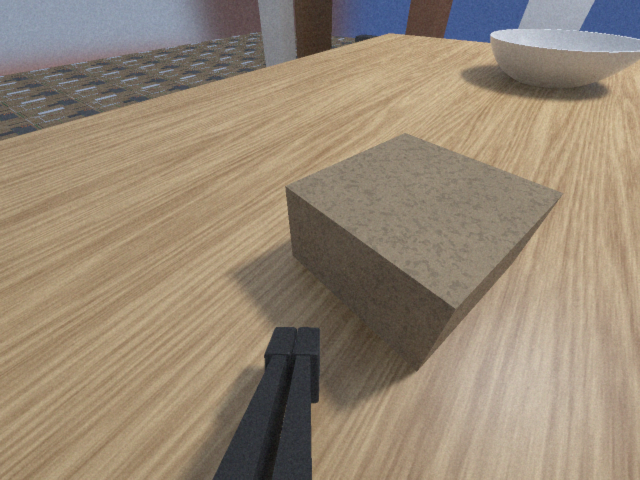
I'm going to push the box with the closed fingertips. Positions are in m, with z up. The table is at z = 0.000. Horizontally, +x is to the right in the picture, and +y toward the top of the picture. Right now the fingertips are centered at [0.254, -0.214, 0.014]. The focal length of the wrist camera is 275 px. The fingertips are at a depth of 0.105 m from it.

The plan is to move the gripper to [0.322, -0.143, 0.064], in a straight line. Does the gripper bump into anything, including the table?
Yes

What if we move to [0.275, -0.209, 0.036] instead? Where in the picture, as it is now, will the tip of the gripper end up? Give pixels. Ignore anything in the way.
[354, 302]

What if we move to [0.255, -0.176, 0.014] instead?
[302, 270]
